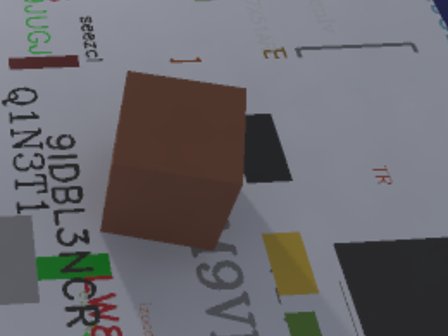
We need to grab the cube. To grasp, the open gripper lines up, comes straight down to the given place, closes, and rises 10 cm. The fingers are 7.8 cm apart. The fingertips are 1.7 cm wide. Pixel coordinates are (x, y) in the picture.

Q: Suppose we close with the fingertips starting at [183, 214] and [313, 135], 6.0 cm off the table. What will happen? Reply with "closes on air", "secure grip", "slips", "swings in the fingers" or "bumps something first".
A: closes on air
